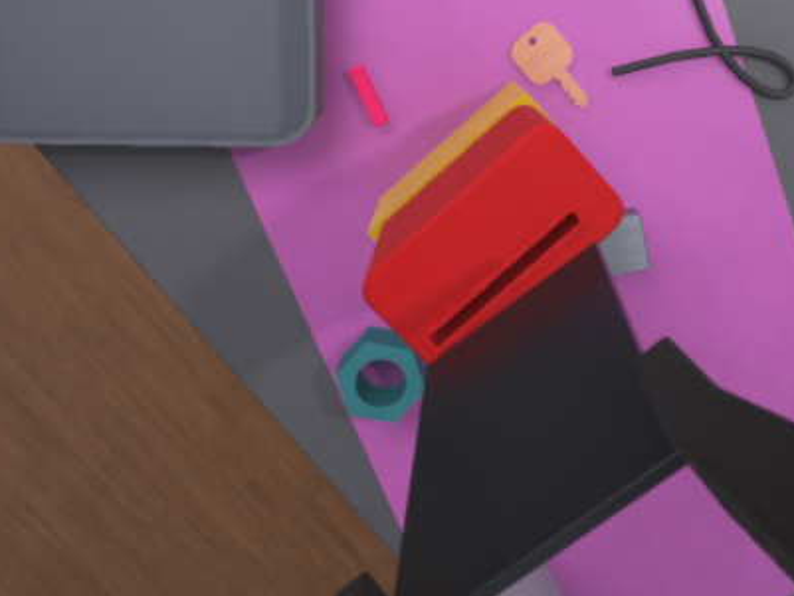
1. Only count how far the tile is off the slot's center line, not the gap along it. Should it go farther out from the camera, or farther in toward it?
Farther out from the camera, 1.8 mm.
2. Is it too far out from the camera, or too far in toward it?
Too far in toward the camera, 1.8 mm.
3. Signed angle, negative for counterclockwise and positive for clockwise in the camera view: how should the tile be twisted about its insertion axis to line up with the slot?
-3°
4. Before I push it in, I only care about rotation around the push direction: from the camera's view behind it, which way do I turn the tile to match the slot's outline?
Counterclockwise
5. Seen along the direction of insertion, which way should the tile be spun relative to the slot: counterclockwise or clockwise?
It should be spun counterclockwise.
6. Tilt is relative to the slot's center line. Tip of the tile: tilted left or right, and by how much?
Right by 4°
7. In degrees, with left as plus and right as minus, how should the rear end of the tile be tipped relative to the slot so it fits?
-4°
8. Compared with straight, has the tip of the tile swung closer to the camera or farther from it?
closer
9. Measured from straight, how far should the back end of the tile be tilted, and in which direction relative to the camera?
4°, toward the camera
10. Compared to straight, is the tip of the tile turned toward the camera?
Yes
